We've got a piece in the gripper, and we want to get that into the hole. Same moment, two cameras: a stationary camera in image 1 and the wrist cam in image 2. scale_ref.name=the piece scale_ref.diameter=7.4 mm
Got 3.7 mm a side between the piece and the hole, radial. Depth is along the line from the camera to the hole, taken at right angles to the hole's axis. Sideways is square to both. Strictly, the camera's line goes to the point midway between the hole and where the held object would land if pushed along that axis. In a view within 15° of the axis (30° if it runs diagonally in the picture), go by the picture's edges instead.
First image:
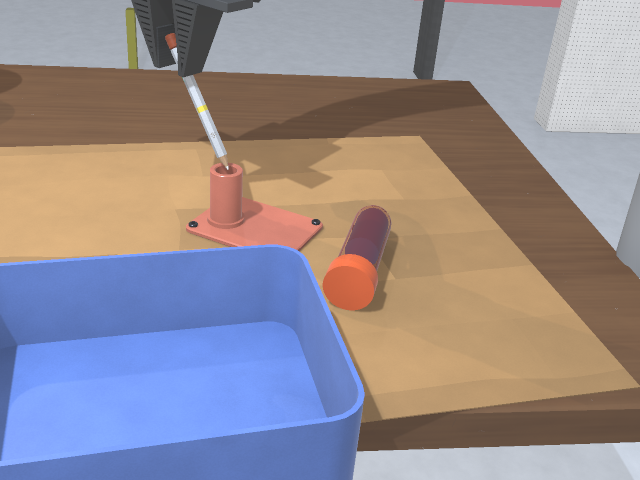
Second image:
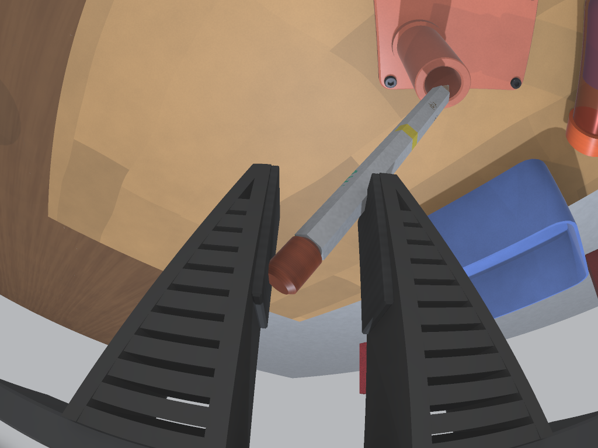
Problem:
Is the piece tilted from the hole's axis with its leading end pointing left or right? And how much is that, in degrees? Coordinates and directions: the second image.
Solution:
Right, 24°

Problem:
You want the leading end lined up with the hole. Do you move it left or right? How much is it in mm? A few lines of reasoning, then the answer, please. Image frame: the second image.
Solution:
Leading end at (448, 85), hole at (443, 84)
Gap along the axis ≈ 0.4 mm
Pushed straight in, it lands at (447, 85)
Its miss has a component of 3.1 px right
Scale that way ≈ 2.54 px/mm
Offset = 3.1 / 2.54 = 1.2 mm
Final answer: Left, 1.2 mm

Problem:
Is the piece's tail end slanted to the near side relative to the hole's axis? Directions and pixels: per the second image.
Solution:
Yes
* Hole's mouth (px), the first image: (226, 169)
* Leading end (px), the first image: (228, 169)
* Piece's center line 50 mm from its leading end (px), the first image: (198, 101)
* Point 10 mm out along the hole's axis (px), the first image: (226, 156)
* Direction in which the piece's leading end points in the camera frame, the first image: [0.38, 0.91, 0.14]
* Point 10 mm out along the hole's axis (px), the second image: (451, 98)
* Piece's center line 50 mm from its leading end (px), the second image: (395, 148)
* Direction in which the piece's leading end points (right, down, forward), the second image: [0.61, -0.63, 0.48]
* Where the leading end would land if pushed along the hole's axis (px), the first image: (228, 170)
